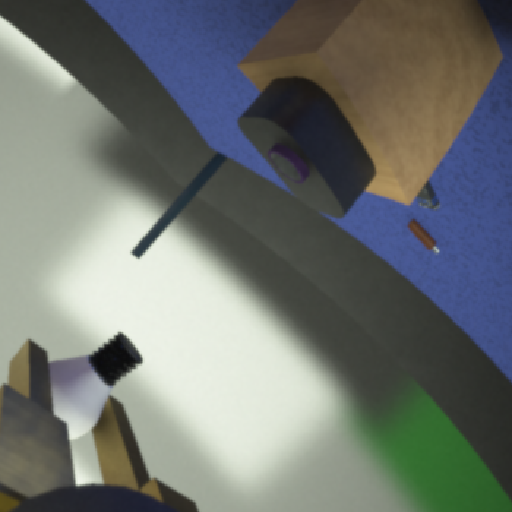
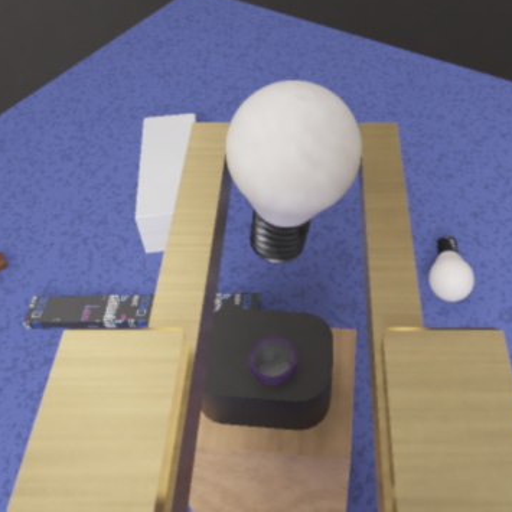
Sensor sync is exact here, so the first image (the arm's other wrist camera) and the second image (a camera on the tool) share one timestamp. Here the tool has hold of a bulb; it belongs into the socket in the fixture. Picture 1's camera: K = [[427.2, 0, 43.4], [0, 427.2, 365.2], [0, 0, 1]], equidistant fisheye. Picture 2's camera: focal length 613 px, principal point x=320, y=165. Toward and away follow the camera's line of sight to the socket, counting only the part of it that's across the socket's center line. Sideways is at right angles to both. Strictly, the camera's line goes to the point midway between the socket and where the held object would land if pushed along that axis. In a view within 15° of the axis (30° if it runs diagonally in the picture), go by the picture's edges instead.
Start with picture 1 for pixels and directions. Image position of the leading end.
x=132, y=346

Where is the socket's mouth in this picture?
x=285, y=167

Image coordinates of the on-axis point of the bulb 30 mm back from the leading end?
x=65, y=398

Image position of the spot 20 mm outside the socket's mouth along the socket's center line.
x=253, y=204

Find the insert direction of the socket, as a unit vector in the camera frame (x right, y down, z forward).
[0.61, -0.70, -0.37]

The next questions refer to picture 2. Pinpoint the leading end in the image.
x=277, y=242

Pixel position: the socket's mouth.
x=273, y=357

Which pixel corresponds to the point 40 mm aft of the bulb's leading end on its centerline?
x=299, y=116

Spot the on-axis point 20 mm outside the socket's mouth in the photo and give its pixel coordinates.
x=269, y=327

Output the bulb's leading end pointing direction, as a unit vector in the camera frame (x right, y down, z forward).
[-0.16, 0.72, 0.67]

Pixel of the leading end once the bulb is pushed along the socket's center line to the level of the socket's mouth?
x=289, y=404

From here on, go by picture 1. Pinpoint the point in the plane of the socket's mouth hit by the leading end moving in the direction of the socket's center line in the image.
x=300, y=156

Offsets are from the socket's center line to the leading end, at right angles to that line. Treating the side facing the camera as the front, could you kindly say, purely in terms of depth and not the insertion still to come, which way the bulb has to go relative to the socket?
Toward the back

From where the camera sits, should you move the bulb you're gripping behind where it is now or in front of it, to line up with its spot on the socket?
Behind

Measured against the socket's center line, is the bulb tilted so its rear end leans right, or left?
left

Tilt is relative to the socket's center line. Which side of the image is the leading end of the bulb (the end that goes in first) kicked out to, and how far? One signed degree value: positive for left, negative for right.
-9°
